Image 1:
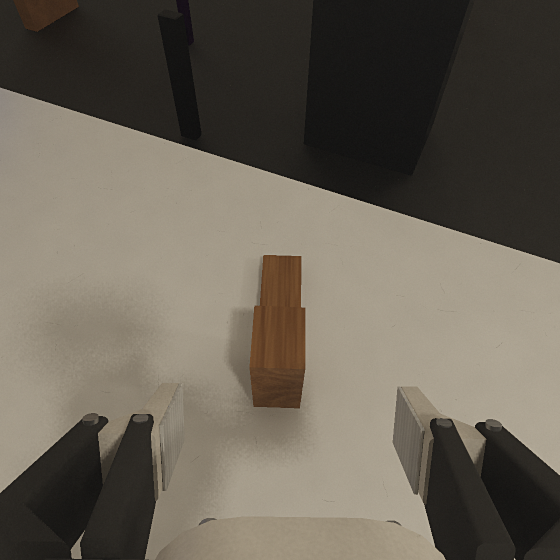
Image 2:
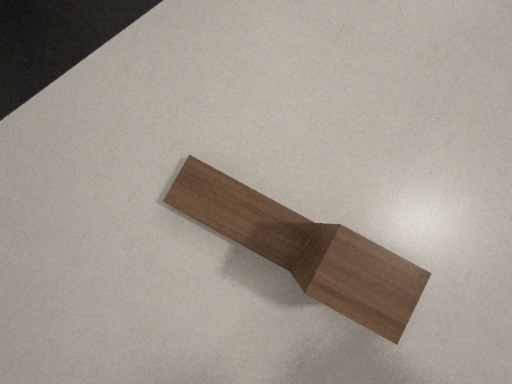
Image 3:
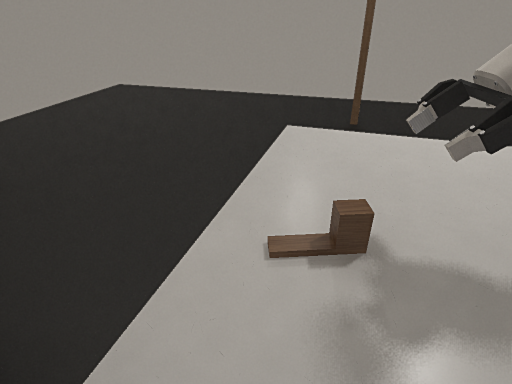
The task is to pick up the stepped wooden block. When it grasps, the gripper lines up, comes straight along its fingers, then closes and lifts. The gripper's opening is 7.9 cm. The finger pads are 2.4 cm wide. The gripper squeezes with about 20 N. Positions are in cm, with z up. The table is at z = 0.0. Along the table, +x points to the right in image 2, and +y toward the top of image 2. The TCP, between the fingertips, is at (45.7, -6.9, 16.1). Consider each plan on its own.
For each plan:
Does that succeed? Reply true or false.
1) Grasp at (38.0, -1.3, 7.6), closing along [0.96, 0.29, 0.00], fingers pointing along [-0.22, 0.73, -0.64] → false
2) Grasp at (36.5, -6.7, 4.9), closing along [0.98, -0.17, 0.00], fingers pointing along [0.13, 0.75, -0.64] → false
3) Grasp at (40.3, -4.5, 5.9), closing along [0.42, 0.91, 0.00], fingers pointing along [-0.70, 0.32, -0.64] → true
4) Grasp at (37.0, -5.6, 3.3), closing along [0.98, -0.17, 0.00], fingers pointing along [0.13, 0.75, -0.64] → false
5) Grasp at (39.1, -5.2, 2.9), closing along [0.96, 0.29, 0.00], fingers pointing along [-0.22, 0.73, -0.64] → false
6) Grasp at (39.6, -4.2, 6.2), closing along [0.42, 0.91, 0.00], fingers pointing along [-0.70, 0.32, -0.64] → true
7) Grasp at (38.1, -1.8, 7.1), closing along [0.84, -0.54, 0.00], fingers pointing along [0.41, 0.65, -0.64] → true
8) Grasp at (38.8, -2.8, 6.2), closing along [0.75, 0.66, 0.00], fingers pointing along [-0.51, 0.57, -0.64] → true
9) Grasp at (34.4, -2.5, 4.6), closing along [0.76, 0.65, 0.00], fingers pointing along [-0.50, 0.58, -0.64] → false
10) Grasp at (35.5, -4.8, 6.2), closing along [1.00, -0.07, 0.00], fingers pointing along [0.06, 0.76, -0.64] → false
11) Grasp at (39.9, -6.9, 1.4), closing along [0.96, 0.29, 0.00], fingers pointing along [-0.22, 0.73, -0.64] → false
